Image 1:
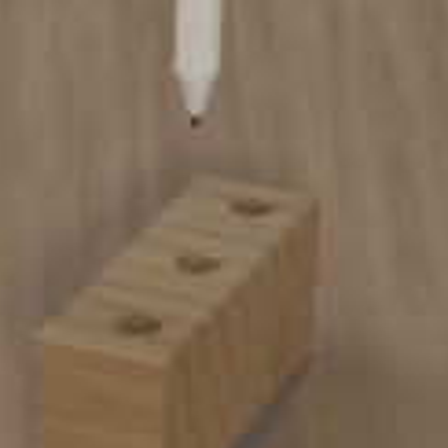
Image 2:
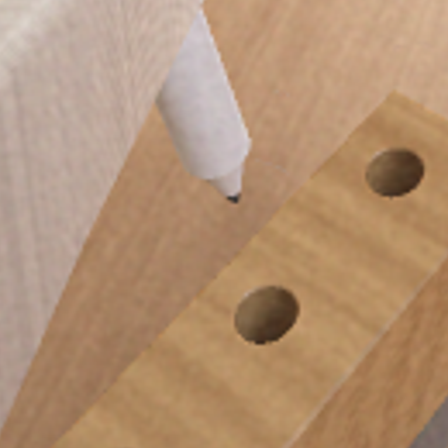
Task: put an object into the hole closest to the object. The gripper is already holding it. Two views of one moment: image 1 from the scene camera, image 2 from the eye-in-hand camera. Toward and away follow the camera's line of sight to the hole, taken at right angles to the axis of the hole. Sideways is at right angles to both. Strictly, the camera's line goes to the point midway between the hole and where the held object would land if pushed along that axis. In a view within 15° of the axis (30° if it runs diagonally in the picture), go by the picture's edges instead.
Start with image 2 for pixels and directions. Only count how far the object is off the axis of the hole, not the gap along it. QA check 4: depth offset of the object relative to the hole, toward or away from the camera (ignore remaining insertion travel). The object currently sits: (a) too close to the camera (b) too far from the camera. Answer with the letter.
a
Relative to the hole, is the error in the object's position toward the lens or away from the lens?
Toward the lens
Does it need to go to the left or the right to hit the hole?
left
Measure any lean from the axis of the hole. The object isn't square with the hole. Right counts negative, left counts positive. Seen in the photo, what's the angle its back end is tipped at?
2°
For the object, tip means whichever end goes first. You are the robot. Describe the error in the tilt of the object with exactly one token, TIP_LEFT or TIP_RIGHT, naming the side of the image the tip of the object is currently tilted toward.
TIP_RIGHT
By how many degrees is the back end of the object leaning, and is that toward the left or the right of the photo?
2°, toward the left.
